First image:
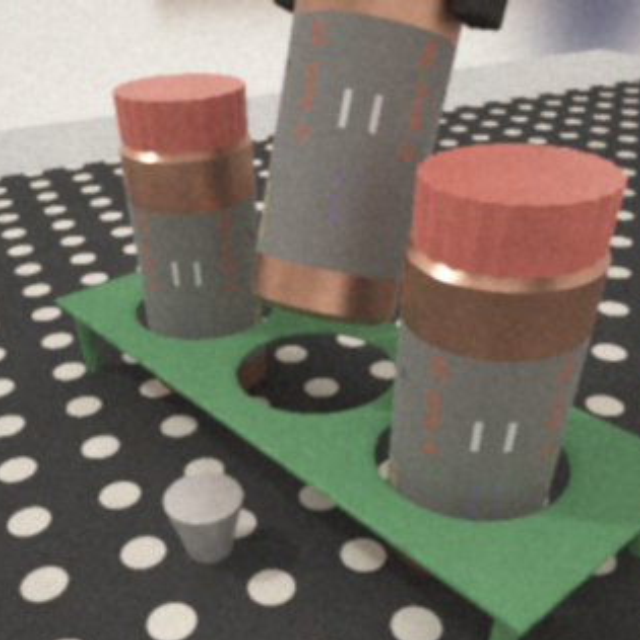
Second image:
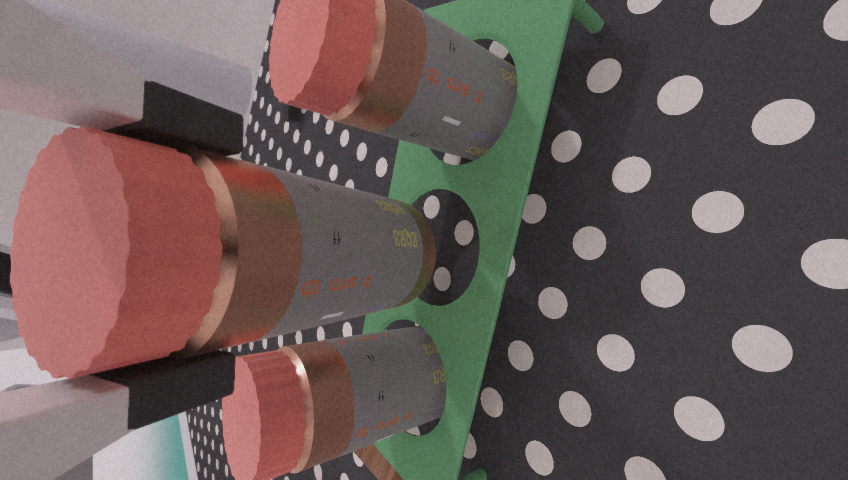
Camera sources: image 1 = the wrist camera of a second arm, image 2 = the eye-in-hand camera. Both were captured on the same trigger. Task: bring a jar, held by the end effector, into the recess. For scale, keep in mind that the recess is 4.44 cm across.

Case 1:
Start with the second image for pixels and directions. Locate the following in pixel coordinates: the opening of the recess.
(432, 246)

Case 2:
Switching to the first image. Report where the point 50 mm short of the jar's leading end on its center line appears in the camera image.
(363, 90)

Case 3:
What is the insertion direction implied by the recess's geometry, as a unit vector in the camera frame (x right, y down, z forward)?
[0.03, 0.76, 0.65]

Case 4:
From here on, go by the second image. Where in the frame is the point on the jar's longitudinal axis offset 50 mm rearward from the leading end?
(276, 252)

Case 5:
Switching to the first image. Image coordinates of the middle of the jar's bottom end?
(320, 309)

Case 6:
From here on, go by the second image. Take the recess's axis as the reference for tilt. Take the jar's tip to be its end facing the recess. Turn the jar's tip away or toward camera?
toward

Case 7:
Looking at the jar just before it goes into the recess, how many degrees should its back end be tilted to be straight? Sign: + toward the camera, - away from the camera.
-21°

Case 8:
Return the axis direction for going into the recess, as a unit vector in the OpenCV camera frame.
[0.74, 0.05, 0.67]

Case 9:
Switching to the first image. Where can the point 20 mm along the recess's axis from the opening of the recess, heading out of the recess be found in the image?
(315, 299)

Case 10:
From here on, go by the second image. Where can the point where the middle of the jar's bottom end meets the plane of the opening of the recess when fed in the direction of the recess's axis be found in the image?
(429, 254)

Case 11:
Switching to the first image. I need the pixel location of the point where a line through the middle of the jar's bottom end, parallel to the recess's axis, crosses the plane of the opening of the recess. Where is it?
(320, 372)

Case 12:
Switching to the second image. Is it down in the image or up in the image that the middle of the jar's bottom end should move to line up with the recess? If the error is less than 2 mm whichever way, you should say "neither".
up

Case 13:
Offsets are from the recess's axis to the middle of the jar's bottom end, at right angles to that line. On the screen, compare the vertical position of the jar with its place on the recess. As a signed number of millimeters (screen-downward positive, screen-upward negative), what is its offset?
+3 mm

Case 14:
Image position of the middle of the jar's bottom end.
(390, 253)

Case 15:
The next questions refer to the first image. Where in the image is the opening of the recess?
(315, 366)

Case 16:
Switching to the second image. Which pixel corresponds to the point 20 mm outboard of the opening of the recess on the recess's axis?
(390, 245)

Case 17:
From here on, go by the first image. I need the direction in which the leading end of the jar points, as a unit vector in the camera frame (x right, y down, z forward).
[-0.18, 0.90, 0.39]

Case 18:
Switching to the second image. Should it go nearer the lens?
Yes

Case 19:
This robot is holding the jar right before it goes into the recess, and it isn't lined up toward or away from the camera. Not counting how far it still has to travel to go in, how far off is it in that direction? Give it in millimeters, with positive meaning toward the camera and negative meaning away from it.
-2 mm

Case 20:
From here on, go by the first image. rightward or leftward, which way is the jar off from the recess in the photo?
rightward

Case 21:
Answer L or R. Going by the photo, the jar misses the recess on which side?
R
